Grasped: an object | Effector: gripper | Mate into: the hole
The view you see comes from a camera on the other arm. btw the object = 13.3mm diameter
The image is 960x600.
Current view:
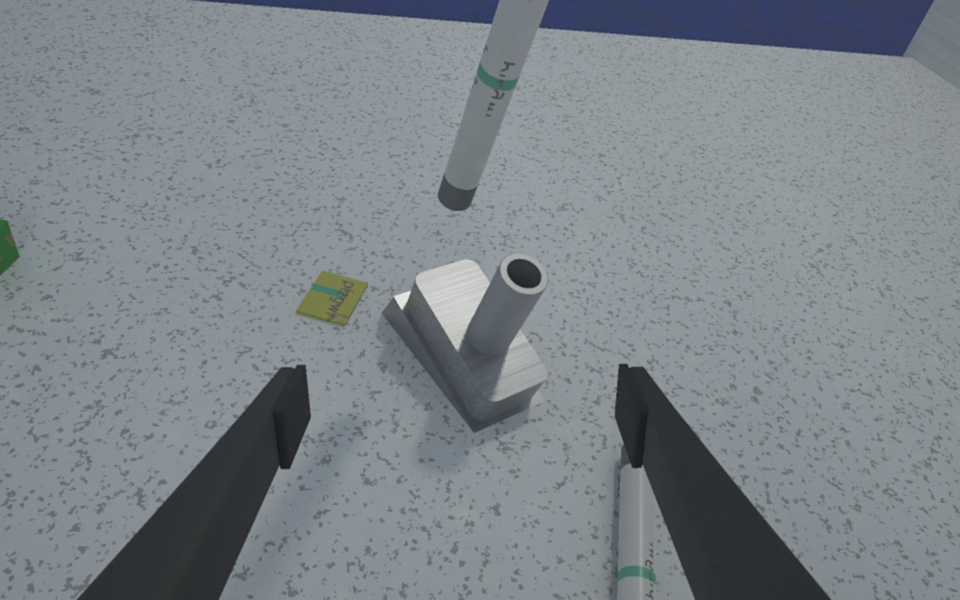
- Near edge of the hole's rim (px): (519, 286)
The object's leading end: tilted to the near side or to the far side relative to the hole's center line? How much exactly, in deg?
0°
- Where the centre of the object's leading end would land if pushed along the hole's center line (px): (448, 213)
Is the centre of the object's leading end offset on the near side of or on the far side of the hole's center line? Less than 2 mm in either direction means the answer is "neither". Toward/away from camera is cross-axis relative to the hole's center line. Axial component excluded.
Far side
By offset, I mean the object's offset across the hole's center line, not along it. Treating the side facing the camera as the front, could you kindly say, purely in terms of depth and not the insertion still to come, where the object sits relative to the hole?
Behind it
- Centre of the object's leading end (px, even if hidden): (454, 199)
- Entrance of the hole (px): (524, 273)
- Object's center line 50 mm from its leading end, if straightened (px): (494, 96)
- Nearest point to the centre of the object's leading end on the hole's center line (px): (531, 260)
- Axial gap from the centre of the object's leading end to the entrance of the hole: 8 mm
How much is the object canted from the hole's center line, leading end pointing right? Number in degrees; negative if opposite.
1
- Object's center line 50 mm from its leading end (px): (490, 94)
